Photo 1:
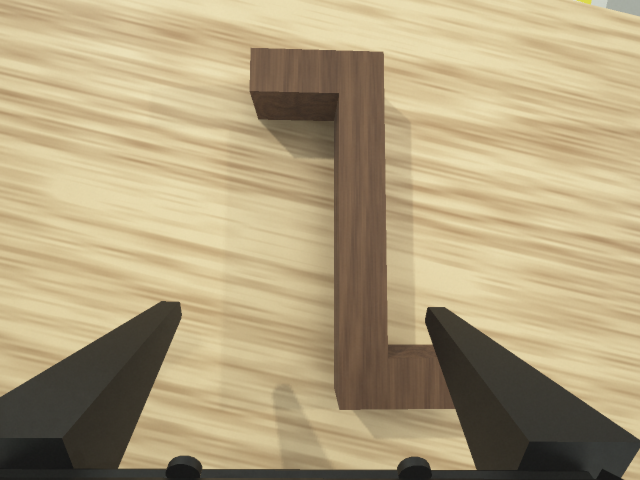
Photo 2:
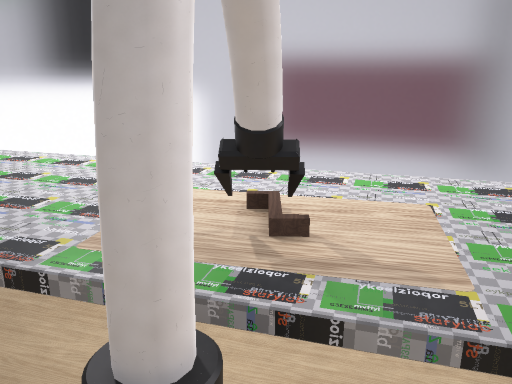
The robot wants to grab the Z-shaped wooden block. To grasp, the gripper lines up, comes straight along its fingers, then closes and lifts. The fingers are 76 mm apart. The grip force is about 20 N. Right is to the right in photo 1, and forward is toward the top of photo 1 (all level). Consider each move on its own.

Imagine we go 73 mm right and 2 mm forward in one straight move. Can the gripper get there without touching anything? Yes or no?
Yes

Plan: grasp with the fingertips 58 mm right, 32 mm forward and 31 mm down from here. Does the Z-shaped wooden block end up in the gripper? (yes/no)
no

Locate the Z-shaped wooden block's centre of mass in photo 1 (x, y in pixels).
[357, 225]
